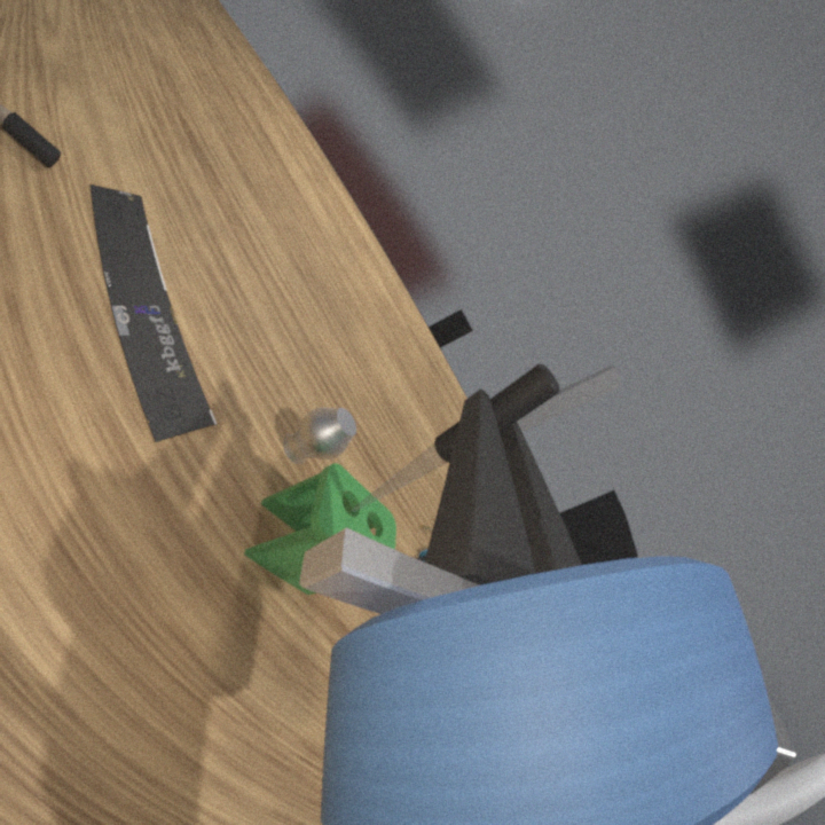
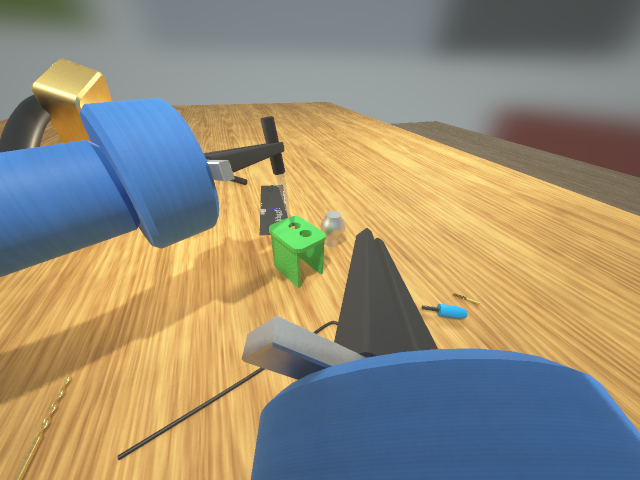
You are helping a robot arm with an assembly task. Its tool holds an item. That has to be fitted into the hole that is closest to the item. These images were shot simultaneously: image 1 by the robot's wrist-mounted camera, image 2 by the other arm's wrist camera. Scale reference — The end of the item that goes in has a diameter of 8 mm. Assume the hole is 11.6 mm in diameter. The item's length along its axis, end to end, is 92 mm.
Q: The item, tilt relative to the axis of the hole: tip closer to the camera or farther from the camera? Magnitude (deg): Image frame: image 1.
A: 10° farther

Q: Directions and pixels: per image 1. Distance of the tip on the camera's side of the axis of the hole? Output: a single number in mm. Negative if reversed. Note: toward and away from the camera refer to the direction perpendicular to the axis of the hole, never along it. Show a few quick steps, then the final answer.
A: Image 1: tip at [353, 509], hole at [351, 503]
Image 2: tip at [291, 225], hole at [294, 225]
Let g be the gap along the axis, d the offset away from image 1's camera, and s the offset downward in image 1
s ≈ 2.7 mm
In image 1 it looks -0.1 mm out along the axis: 0.83 g + 0.56 d - 0.01 s = -0.1
In image 2 it looks -2.9 mm across the axis (right is positive): 0.99 d - 0.13 s = -2.9
Solving: g = 1.6 mm, d = -2.6 mm
Answer: 2.6

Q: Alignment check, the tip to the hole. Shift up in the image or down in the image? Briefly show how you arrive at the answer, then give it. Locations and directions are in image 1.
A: Tip at [353, 509], hole at [351, 503]
Gap along the axis ≈ 1.7 mm
Pushed straight in, it lands at [350, 511]
Its miss has a component of 6.7 px down in the image
Scale that way ≈ 2.46 px/mm
Offset = 6.7 / 2.46 = 2.7 mm
Answer: Up

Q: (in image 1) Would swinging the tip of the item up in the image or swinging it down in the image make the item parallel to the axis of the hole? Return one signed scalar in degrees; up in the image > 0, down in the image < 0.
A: 9

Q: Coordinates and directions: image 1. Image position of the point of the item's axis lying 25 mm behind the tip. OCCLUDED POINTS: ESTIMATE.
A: [395, 482]

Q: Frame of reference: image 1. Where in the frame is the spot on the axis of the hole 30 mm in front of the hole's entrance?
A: [413, 478]

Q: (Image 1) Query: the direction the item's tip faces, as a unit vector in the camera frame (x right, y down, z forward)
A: [-0.70, 0.54, 0.48]

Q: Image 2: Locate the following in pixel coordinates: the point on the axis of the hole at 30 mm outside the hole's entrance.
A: [293, 196]

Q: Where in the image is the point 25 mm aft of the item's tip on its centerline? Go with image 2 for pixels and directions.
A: [285, 200]

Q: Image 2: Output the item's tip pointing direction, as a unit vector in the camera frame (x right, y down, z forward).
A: [0.15, 0.88, 0.46]

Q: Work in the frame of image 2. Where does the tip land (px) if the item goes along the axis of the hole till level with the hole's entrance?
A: [291, 227]

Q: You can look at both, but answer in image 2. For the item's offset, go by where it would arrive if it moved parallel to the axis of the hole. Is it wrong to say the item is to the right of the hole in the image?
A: Yes

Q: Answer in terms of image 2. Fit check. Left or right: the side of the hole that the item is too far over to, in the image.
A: Left
